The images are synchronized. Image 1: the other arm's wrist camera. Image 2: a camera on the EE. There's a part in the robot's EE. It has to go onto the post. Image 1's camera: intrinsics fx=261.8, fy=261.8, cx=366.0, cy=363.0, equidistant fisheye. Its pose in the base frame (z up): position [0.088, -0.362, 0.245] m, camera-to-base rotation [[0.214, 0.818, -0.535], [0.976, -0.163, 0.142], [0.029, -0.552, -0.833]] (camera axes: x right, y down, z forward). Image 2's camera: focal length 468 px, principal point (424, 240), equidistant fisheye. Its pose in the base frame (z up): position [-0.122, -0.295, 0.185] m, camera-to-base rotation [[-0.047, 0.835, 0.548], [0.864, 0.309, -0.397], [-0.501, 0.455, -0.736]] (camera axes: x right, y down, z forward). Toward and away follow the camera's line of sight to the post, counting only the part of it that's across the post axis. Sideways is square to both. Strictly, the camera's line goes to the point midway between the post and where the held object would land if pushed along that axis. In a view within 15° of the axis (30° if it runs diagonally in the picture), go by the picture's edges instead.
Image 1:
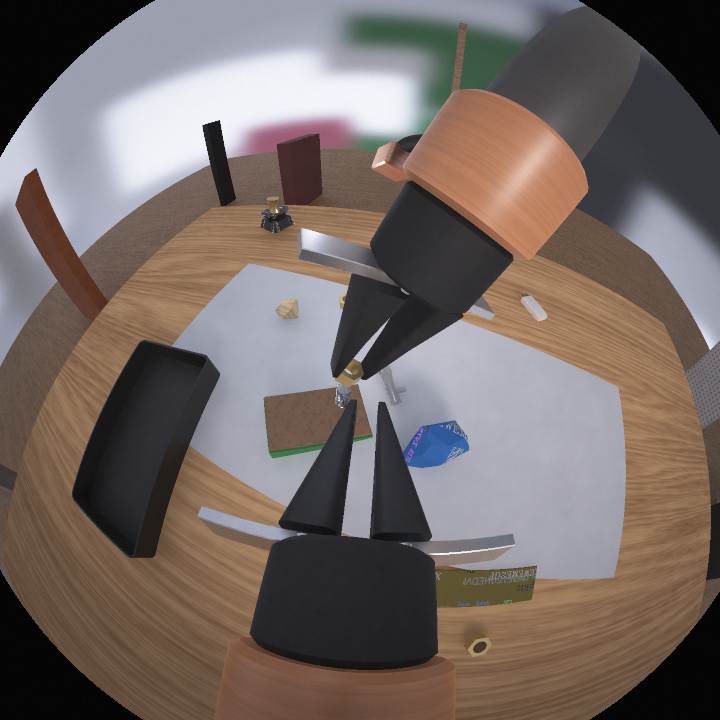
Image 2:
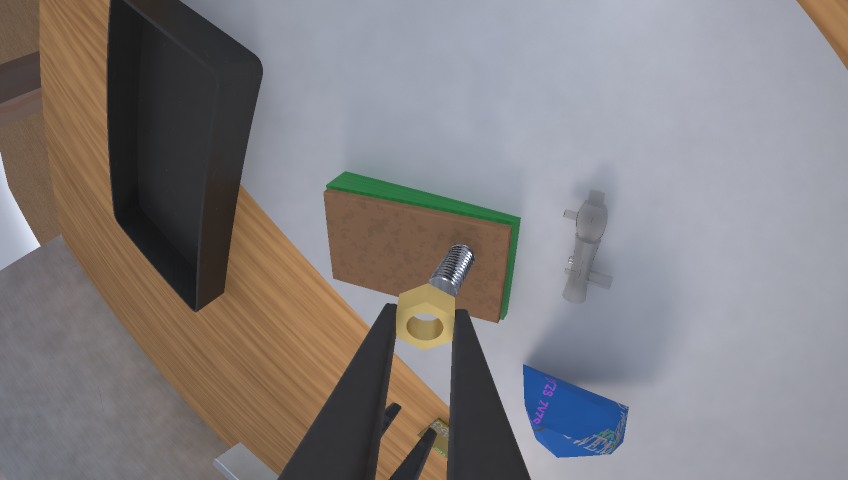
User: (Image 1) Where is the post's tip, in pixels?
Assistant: (344, 388)

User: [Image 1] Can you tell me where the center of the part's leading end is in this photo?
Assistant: (345, 375)

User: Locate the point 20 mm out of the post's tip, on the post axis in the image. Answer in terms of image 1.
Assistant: (346, 374)

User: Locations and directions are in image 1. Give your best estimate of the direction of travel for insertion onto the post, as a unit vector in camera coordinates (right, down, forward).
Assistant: [-0.16, 0.57, 0.80]

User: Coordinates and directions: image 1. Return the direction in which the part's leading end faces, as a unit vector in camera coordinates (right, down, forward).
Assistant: [-0.45, 0.58, 0.67]

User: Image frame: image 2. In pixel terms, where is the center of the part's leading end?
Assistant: (426, 307)

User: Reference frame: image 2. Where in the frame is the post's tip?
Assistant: (441, 290)

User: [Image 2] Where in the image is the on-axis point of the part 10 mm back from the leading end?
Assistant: (424, 326)

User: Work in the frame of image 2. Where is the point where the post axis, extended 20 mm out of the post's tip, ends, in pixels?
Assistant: (420, 322)

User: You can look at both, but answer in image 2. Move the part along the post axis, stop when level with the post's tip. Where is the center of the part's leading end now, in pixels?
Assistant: (441, 284)

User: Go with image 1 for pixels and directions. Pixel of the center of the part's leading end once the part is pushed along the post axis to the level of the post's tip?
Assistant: (343, 385)

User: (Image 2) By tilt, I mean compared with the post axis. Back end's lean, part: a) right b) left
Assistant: a

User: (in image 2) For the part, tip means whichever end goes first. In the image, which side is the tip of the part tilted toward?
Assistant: Left

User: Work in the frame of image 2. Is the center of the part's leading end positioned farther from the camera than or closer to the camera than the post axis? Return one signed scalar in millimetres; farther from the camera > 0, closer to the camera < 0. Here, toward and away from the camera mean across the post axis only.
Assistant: -2.6

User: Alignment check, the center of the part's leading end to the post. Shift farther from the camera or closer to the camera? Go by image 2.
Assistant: Farther
